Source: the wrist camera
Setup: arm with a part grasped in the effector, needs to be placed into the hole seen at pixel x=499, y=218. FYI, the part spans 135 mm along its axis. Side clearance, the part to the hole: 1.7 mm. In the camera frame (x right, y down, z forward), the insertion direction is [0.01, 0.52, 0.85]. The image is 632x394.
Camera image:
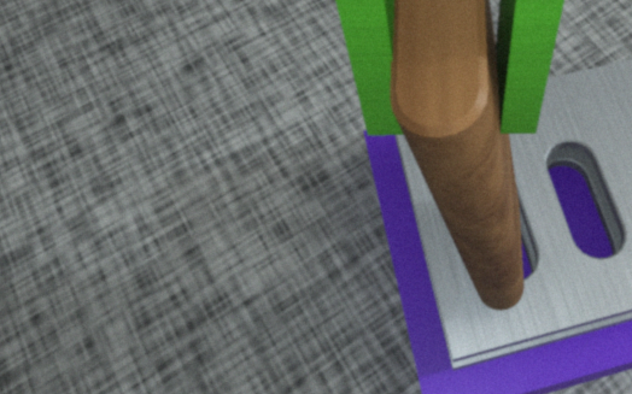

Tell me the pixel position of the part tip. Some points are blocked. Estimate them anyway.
(498, 245)
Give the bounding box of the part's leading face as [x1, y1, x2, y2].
[478, 189, 519, 306]
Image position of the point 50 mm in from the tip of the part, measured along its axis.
(485, 194)
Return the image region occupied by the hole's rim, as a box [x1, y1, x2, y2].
[462, 160, 537, 281]
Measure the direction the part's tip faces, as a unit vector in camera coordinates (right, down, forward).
[0.13, 0.47, 0.87]
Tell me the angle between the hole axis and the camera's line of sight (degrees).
20°
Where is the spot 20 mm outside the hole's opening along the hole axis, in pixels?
(502, 196)
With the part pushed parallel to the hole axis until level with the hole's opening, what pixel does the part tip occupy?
(497, 254)
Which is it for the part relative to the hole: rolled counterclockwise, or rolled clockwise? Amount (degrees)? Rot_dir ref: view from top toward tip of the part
Clockwise, 14°
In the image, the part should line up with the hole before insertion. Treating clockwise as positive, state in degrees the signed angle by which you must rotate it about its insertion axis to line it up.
-14°
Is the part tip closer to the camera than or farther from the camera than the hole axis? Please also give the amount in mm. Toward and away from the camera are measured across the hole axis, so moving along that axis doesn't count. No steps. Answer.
Closer, 12.7 mm
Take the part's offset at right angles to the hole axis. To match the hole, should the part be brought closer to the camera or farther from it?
Farther
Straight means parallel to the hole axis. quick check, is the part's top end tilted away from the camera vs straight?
no
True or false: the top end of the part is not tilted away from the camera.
True
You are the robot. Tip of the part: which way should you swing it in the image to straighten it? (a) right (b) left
b
